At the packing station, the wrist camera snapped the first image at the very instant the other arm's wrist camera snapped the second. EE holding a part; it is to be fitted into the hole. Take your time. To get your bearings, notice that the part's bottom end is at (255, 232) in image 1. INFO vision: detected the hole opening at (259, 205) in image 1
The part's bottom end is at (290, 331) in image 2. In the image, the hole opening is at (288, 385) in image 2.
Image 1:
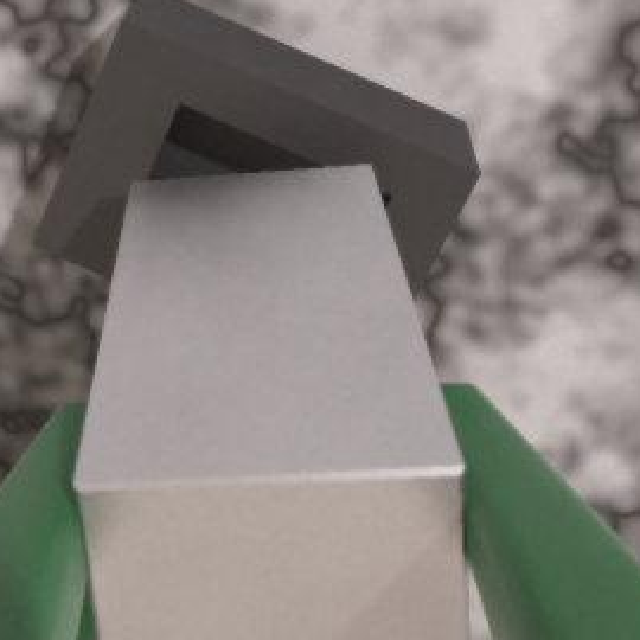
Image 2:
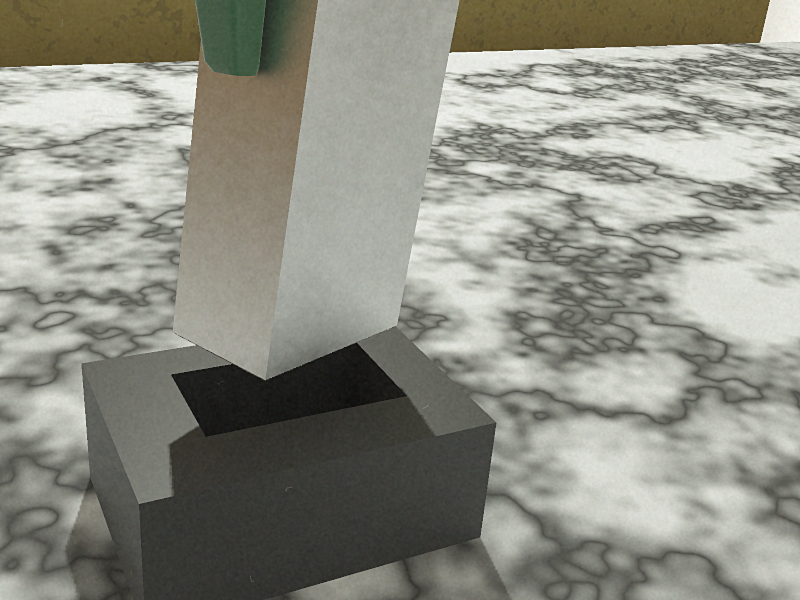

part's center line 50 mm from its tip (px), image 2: (326, 92)
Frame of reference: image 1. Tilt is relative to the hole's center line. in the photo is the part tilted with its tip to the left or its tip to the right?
left
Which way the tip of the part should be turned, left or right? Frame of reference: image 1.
It should be turned to the right.
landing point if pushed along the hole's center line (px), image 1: (261, 204)
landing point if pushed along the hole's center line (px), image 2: (289, 384)
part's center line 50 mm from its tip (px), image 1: (264, 401)
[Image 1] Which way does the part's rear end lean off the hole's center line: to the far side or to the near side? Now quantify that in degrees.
far side, 1°
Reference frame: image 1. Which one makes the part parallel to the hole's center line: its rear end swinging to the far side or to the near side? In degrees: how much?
near side, 1°
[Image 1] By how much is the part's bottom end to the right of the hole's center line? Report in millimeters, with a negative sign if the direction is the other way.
0.3
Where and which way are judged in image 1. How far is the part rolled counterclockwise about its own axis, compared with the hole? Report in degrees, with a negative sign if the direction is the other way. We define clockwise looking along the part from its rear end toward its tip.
28
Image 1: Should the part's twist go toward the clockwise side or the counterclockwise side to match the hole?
clockwise
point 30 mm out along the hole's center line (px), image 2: (292, 255)
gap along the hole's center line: 12.9 mm
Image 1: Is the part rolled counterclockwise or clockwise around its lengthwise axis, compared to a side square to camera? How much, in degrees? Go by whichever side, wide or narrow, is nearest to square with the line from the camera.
counterclockwise, 2°
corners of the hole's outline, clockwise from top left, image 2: (170, 374), (357, 342), (407, 396), (205, 436)
